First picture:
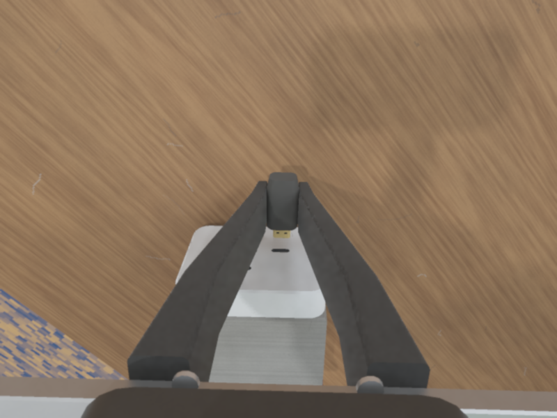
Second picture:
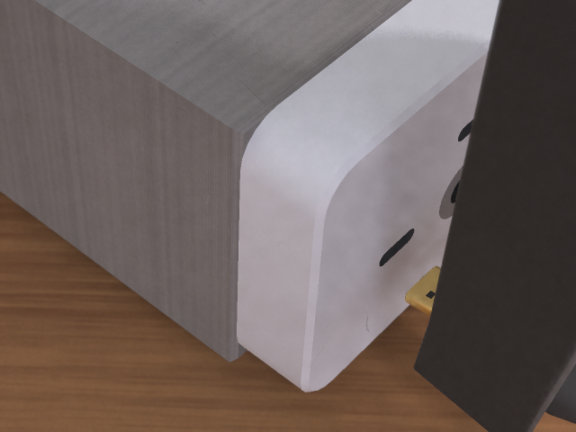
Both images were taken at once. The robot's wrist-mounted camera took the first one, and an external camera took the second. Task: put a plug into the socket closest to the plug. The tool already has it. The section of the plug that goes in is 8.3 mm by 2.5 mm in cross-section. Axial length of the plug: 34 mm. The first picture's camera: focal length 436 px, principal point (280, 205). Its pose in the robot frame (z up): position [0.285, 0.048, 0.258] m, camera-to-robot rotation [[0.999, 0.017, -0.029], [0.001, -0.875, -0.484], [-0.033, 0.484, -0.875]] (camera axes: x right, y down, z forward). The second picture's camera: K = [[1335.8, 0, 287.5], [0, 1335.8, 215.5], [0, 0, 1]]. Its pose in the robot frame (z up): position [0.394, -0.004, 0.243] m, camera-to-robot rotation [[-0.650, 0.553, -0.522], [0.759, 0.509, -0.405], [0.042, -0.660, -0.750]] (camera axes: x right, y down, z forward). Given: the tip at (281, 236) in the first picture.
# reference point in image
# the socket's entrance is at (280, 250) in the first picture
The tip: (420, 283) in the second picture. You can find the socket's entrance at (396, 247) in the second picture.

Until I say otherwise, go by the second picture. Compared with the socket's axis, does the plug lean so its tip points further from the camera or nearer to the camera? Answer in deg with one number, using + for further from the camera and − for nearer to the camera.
7
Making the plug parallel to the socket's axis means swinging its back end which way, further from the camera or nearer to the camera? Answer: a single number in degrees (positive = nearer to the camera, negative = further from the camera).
-7
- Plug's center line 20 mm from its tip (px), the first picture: (282, 202)
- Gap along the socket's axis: 5.4 mm
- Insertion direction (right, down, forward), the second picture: [-0.76, -0.51, 0.41]
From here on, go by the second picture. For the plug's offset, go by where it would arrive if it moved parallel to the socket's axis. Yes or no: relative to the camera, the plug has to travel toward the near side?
Yes
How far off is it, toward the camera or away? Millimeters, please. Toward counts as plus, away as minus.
-2.8 mm
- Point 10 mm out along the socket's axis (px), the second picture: (449, 282)
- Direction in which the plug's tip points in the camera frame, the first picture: [-0.02, 0.81, 0.59]
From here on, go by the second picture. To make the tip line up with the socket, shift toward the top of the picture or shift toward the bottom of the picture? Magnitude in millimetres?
2.6 mm up
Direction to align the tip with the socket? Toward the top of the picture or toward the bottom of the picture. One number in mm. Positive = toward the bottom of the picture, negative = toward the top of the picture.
-2.6
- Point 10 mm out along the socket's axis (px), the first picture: (280, 232)
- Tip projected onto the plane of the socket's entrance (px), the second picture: (392, 264)
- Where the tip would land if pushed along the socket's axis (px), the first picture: (281, 246)
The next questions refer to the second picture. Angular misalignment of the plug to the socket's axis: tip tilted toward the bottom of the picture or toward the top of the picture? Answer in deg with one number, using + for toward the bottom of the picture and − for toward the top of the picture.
3
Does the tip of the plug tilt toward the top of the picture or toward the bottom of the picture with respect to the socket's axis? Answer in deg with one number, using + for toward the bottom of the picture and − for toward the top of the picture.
3
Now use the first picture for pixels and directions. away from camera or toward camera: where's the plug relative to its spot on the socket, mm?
away from camera, 3.8 mm
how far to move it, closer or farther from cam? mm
closer, 3.8 mm
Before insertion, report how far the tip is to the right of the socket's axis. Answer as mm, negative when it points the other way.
0.5
